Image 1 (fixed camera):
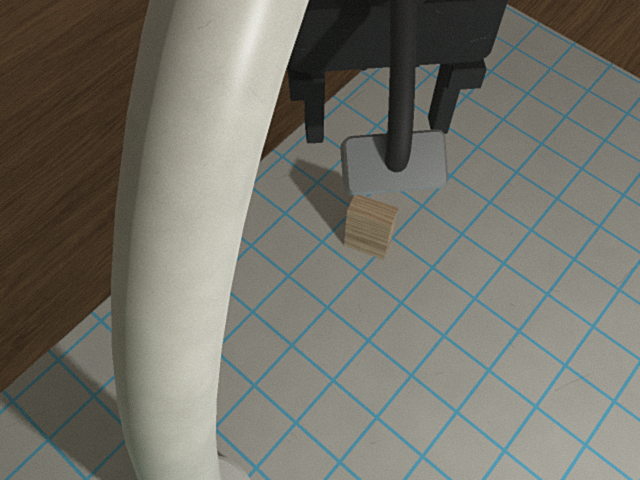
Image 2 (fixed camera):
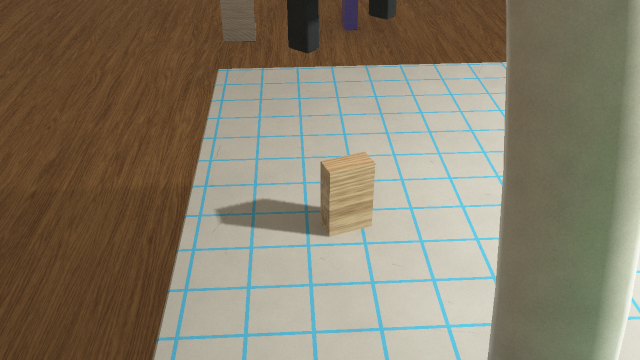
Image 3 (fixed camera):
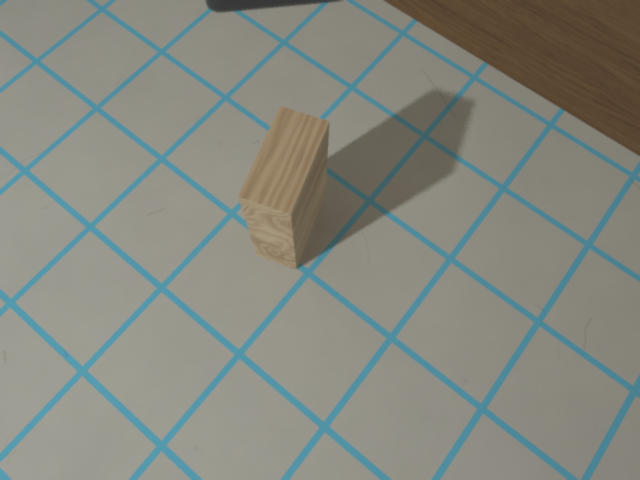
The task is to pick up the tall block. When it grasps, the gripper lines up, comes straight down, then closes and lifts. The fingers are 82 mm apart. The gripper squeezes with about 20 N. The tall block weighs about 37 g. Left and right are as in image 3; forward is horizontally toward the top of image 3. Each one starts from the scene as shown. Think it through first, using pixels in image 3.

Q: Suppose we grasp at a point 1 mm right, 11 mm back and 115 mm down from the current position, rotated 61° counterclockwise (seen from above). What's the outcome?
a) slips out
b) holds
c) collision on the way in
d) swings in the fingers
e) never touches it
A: Open fingertips: (186, 125) and (388, 197)
Their height above the table: 73 mm
Way in: clear.
Between the pads: nothing. They close 4 mm short of it.
Answer: e

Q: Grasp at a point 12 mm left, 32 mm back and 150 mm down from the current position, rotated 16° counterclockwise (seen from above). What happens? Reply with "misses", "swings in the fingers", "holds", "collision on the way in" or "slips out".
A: Open fingertips: (223, 167) and (294, 334)
Their height above the table: 37 mm
Way in: clear.
The fingers overlap it by 31 mm from their tips.
They meet a corner or a slope.
That's too steep for friction to hold.
Answer: slips out
